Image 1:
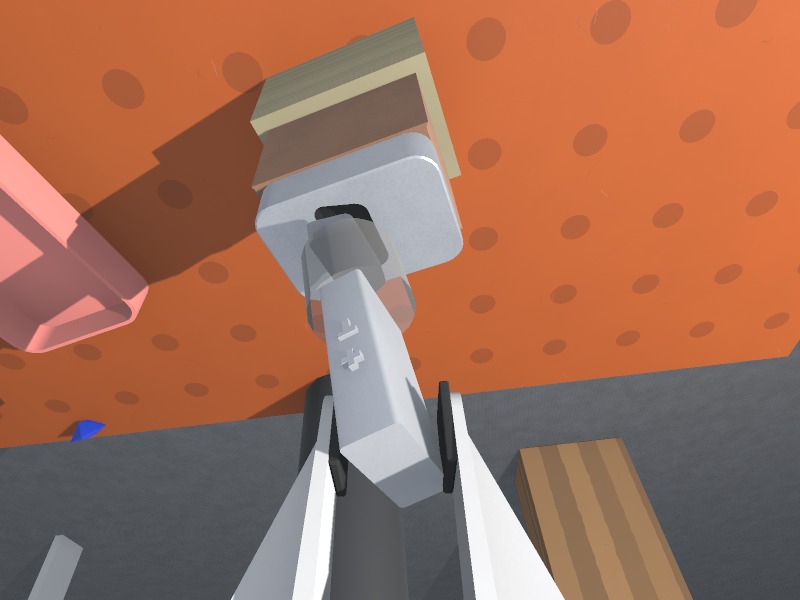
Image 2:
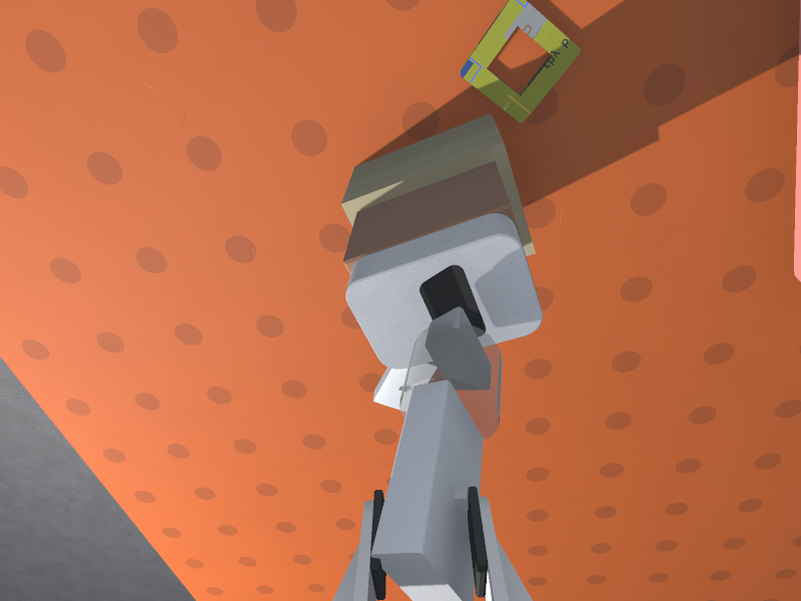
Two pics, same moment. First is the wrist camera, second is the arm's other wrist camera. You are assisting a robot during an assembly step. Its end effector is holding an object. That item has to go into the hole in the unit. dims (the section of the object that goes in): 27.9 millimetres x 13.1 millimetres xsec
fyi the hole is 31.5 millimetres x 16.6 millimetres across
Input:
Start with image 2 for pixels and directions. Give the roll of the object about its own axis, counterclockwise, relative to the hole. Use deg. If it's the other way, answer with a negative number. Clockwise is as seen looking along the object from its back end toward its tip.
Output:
4
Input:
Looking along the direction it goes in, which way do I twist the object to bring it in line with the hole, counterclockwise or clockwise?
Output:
Twist it 4° clockwise.
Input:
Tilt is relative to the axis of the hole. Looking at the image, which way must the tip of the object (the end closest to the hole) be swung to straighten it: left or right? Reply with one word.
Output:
left
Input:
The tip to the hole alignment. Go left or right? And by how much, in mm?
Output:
left, 2 mm
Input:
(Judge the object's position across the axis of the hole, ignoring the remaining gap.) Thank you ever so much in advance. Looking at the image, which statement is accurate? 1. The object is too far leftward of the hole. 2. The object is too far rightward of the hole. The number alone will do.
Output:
2
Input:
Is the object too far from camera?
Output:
Yes
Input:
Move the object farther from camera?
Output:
No
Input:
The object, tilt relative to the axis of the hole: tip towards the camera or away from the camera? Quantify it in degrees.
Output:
towards, 3°
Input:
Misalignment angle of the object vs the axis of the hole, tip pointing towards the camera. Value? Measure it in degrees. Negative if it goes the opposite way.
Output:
3
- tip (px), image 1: (347, 247)
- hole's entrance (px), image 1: (355, 240)
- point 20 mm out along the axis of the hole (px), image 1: (354, 279)
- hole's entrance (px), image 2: (452, 306)
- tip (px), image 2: (459, 340)
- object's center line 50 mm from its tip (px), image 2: (440, 473)
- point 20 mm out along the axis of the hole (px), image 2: (454, 343)
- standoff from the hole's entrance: 11 mm
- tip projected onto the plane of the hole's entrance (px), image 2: (457, 320)
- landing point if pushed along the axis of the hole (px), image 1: (347, 226)
